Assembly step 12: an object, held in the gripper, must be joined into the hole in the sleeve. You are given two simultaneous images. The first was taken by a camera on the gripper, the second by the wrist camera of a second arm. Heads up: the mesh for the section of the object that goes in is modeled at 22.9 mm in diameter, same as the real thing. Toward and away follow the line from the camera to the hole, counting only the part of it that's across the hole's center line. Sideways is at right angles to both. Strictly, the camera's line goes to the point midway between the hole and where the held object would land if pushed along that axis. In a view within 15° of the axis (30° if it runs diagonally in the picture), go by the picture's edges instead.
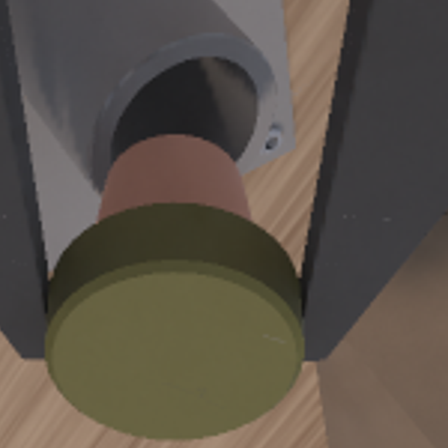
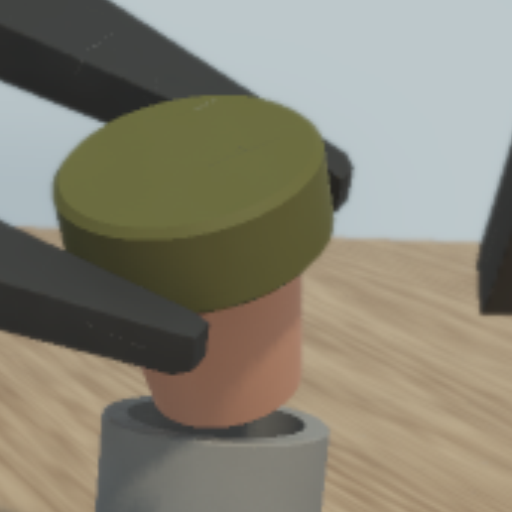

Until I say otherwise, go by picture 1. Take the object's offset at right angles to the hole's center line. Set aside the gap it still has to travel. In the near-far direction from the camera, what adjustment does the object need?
Move it nearer the camera.
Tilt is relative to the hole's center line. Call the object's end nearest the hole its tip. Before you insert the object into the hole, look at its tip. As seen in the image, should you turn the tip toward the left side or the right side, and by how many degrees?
The left side, 23.6 degrees
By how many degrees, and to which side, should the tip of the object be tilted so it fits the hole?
23.6° to the left
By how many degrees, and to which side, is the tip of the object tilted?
23.6° to the right
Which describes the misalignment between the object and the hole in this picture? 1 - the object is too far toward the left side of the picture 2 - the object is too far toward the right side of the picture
1
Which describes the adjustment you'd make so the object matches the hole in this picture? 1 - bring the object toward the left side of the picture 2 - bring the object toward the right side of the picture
2
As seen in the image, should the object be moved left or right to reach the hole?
Right
